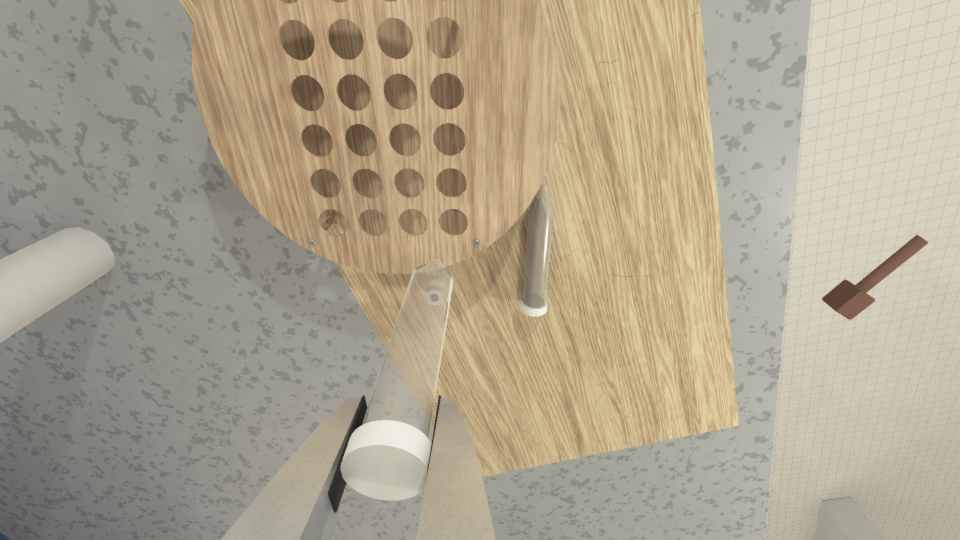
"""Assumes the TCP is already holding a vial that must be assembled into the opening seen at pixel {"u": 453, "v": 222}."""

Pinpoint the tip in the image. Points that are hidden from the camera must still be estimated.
(436, 263)
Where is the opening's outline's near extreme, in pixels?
(456, 209)
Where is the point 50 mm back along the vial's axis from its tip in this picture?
(421, 325)
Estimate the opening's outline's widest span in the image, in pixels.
30 px
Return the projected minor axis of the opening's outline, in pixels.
27 px
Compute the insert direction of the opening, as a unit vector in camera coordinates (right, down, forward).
[0.03, -0.49, 0.87]
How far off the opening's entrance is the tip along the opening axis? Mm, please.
86 mm
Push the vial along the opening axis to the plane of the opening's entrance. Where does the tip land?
(451, 201)
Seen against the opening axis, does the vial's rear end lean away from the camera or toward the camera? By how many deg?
Away, 1 deg
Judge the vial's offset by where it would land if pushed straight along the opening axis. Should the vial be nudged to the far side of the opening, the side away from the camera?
Yes
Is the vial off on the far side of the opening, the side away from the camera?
No
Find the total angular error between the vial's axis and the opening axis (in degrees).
1 deg
